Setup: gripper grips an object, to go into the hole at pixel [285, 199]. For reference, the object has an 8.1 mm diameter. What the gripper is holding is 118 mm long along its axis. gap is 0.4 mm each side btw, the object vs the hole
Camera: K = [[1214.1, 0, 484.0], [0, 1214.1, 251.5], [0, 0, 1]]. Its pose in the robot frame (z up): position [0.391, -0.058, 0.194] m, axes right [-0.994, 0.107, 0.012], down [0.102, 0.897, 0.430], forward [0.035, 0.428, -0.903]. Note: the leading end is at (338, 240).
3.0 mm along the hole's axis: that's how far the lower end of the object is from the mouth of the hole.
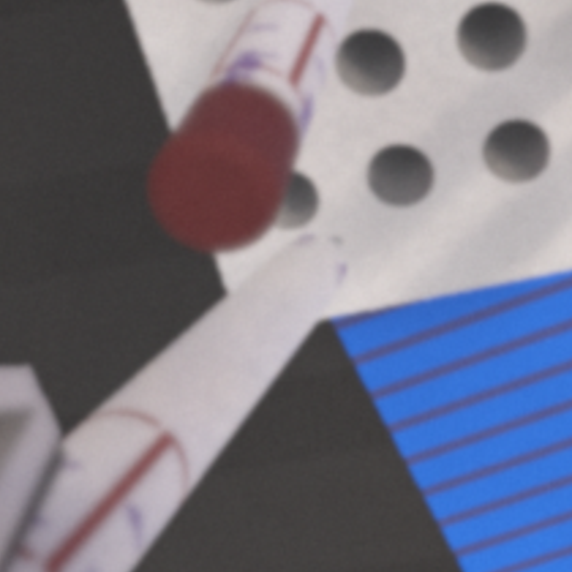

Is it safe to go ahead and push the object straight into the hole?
Not yet. Tilt the object's back end 8° right and 13° to the far side, pivoting on its leading end. Shift the object 8.1 mm left and 2.3 mm to the near side. Then guide it straight in.
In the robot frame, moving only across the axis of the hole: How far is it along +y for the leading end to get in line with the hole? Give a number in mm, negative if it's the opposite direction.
-5.4
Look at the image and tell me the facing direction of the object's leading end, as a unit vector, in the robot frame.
[-0.03, 0.26, -0.97]
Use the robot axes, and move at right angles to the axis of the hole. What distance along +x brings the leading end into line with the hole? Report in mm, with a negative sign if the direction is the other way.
+6.4
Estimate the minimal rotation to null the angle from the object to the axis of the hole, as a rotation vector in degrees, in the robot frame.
[-15, -2, 0]
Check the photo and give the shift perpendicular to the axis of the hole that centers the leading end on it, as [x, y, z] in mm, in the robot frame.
[6.4, -5.4, 0.0]
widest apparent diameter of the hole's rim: 69 px
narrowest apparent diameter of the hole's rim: 61 px
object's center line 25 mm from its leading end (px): (301, 280)
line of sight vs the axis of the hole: 24°
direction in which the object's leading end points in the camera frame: [0.05, -0.19, 0.98]
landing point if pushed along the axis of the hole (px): (340, 231)
